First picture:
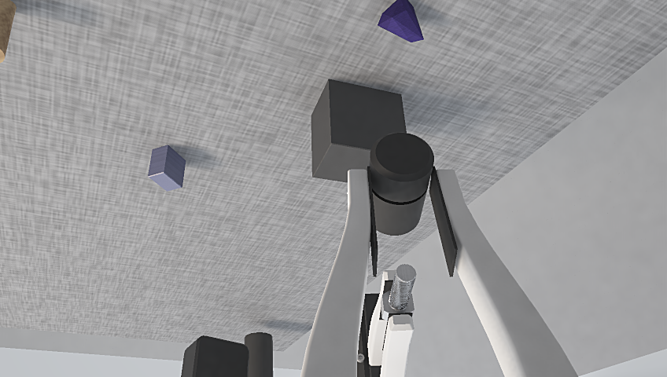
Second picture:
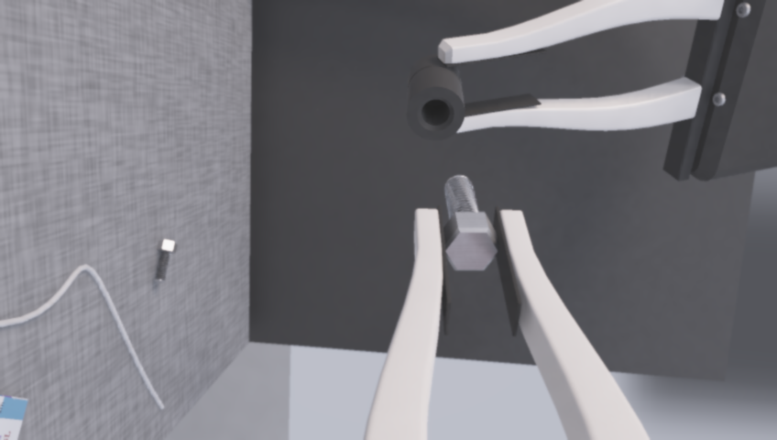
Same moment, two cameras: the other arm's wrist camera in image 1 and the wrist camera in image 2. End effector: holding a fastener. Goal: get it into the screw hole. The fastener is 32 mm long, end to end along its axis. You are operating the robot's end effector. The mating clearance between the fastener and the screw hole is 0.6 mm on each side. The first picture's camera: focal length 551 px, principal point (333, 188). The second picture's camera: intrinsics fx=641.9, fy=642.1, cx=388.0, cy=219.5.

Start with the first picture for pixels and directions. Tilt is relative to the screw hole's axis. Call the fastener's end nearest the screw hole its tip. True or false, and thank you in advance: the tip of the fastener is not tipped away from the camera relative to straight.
False
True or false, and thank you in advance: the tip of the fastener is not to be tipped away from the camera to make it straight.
True
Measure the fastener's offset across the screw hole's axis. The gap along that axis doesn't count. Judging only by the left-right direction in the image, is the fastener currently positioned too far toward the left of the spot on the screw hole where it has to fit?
No
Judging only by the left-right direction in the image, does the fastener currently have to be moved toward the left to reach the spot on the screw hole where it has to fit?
Yes
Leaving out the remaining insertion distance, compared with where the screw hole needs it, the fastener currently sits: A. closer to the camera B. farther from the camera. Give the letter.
A
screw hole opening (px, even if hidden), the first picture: (392, 211)
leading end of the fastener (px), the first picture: (406, 272)
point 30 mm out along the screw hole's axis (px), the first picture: (385, 255)
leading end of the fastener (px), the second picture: (458, 187)
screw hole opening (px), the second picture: (435, 114)
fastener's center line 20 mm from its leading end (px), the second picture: (466, 225)
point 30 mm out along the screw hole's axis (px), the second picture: (437, 159)
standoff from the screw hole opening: 32.4 mm
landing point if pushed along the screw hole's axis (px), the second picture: (453, 135)
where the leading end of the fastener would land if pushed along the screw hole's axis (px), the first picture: (417, 226)
